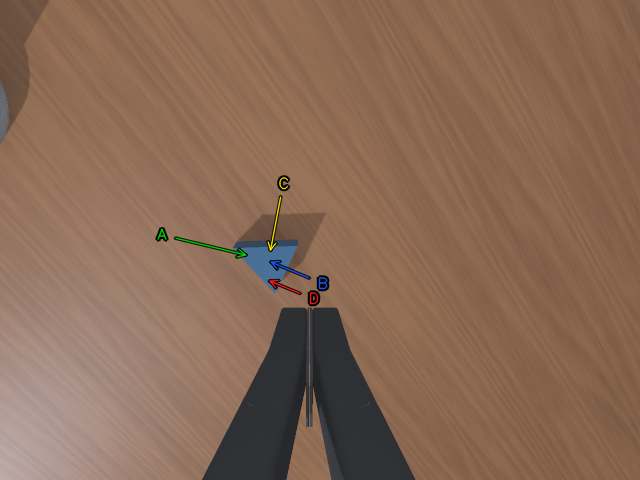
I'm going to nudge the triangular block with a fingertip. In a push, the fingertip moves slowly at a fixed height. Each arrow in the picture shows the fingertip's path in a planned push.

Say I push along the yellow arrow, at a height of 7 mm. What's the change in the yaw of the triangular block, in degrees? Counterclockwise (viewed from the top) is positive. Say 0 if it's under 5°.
0
